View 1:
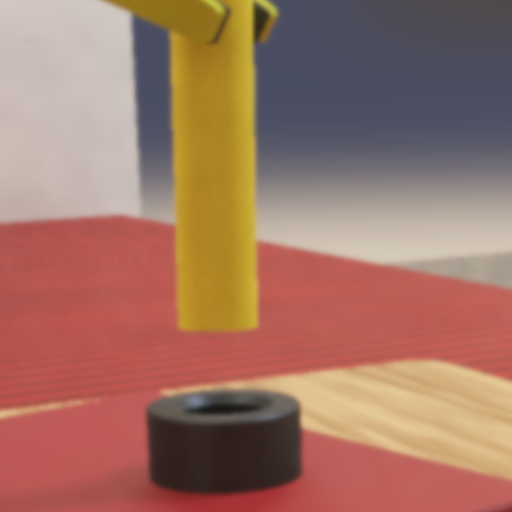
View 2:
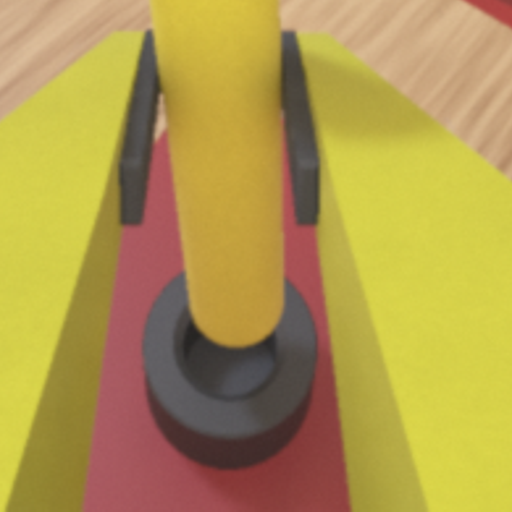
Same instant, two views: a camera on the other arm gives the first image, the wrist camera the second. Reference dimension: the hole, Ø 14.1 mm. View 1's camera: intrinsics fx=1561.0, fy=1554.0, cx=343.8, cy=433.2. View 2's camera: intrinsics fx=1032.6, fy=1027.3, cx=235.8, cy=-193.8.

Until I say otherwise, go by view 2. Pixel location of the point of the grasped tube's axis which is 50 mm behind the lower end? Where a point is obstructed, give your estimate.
(221, 82)
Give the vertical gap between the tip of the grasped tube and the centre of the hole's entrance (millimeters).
13.4 mm
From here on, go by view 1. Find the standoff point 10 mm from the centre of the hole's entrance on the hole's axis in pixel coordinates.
(221, 345)
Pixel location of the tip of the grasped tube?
(217, 326)
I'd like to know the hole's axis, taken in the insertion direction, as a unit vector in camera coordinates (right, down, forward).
[0.02, 0.97, 0.24]
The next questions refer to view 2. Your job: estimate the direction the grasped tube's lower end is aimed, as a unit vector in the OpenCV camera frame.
[0.03, 0.77, 0.63]
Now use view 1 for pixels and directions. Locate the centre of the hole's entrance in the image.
(223, 403)
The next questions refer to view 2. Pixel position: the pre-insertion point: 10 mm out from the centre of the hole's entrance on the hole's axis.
(230, 308)
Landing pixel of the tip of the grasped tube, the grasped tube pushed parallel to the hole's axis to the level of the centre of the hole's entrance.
(235, 341)
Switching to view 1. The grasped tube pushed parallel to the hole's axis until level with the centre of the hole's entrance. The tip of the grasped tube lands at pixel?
(220, 404)
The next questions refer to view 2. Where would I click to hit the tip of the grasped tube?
(236, 298)
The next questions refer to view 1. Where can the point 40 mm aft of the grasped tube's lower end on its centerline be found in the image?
(212, 80)
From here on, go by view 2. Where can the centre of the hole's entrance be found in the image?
(230, 340)
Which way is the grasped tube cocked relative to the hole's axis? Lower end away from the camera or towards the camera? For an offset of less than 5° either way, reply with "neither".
neither
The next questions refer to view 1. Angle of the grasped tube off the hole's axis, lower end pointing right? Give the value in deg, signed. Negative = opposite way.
-1.0
